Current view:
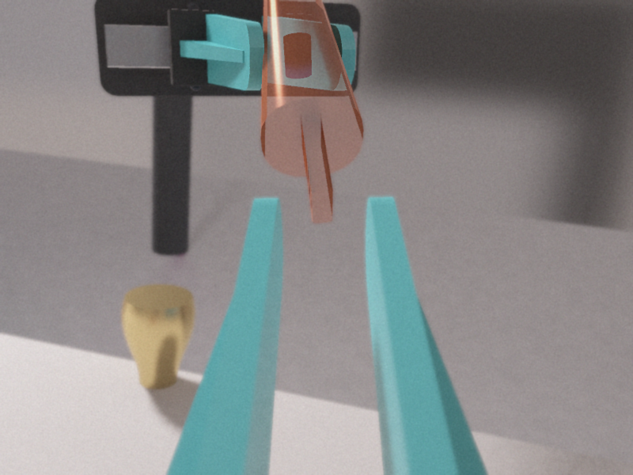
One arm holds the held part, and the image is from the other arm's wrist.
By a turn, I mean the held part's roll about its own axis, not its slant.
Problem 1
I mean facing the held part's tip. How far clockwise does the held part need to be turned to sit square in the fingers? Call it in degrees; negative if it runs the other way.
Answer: 10.8
